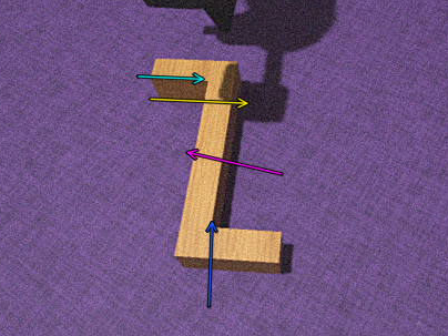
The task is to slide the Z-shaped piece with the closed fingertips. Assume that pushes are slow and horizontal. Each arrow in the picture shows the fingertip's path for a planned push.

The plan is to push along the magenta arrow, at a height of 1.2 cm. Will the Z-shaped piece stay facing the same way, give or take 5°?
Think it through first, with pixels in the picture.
The push goes from [281, 174] to [187, 152].
In the picture, it goes mostly left.
The center of mass is at [212, 157].
The push's line passes through the center of mass.
Pushing left, through the center of mass, slides it with almost no turn.
Answer: Yes.
